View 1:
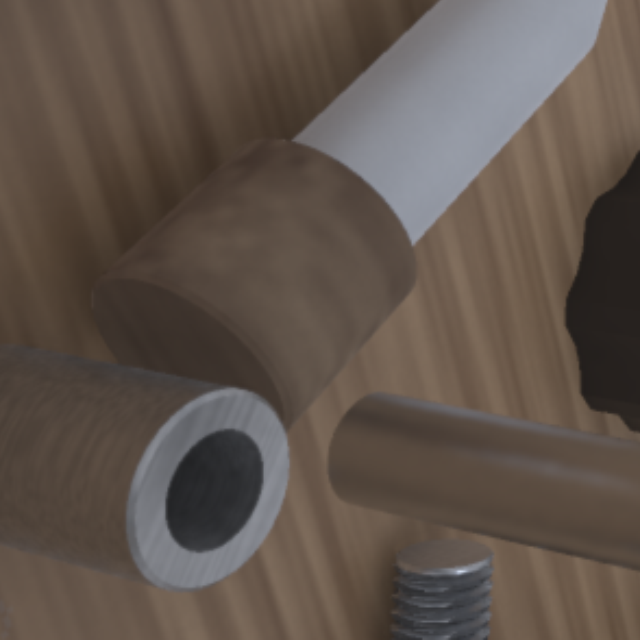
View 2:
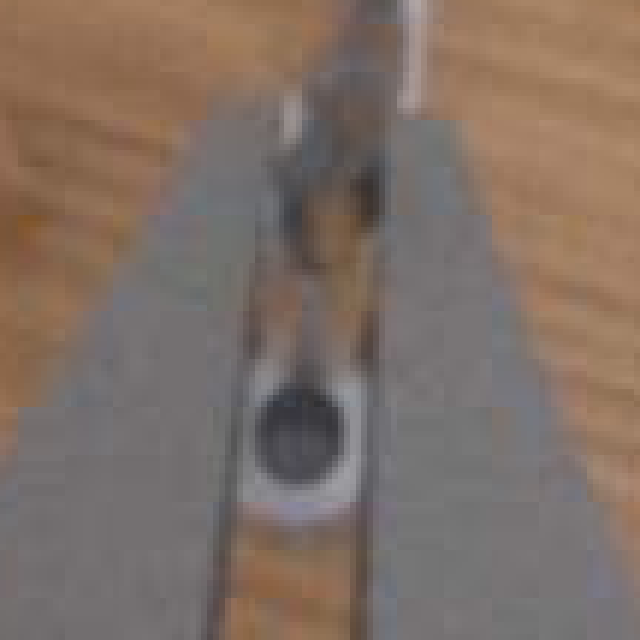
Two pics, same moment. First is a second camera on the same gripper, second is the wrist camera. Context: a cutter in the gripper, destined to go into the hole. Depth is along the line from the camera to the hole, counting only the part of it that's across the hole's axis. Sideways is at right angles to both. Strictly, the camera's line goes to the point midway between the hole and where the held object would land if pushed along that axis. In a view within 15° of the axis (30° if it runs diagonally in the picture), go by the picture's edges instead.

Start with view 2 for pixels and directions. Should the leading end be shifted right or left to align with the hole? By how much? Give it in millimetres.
left, 0.6 mm

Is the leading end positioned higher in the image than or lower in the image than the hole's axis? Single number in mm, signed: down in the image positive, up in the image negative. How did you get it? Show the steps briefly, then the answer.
Leading end at (310, 340), hole at (299, 434)
Gap along the axis ≈ 8.8 mm
Pushed straight in, it lands at (308, 362)
Its miss has a component of 72.2 px up in the image
Scale that way ≈ 11.94 px/mm
Offset = 72.2 / 11.94 = 6.0 mm
=> -6.0
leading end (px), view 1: (361, 446)
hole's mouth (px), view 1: (215, 490)
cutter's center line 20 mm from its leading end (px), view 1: (583, 493)
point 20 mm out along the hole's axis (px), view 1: (430, 540)
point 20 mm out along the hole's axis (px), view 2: (303, 389)
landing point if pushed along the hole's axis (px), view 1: (272, 427)

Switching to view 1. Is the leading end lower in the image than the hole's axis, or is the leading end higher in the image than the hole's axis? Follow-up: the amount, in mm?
higher, 5.1 mm
